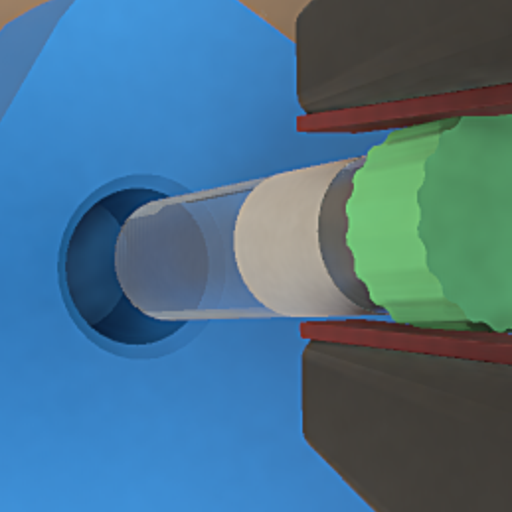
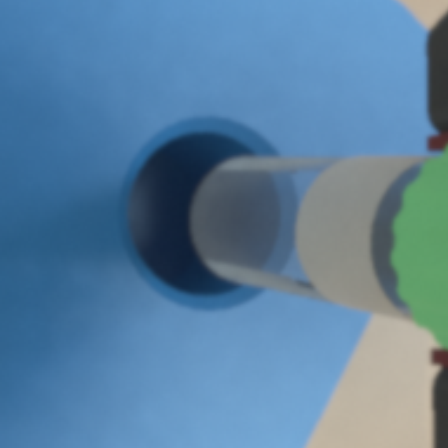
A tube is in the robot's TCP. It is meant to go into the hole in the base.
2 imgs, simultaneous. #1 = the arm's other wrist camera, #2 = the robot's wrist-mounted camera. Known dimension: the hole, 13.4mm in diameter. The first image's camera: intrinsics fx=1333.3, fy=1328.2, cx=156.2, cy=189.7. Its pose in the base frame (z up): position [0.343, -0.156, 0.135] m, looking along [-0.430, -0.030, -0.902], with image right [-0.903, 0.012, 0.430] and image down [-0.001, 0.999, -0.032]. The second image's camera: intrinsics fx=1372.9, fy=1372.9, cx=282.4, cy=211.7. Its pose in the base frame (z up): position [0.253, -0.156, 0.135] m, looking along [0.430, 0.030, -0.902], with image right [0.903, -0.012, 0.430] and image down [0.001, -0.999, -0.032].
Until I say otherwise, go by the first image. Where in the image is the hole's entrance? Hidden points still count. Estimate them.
[144, 266]

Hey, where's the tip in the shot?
[164, 260]

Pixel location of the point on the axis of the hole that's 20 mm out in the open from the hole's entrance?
[263, 272]

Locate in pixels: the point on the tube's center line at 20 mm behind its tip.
[299, 244]

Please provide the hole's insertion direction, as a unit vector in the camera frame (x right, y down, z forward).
[-0.43, 0.03, 0.90]

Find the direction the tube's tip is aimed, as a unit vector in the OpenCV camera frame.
[-0.45, 0.10, 0.89]

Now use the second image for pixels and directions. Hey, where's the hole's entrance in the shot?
[211, 213]

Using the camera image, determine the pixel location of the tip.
[245, 219]

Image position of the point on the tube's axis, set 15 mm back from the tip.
[331, 228]

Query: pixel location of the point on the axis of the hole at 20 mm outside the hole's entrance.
[325, 204]

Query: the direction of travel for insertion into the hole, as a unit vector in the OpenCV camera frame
[-0.43, 0.03, 0.90]

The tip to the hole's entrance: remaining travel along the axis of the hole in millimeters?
5 mm

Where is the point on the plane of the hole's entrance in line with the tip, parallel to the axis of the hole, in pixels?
[219, 221]

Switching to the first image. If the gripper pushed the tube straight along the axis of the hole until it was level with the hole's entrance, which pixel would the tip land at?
[137, 259]

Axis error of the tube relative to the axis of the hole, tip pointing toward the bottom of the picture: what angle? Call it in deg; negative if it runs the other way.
4

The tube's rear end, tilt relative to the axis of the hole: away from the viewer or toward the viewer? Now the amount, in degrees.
1° away

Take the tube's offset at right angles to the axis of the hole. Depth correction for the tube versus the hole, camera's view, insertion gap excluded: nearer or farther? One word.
farther

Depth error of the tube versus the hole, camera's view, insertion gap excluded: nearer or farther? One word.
nearer

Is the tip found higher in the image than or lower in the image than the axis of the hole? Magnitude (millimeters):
1 mm higher

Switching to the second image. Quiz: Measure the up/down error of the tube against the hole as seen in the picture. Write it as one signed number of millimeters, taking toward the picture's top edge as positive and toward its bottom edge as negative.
-1 mm

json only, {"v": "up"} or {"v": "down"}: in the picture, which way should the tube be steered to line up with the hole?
{"v": "up"}
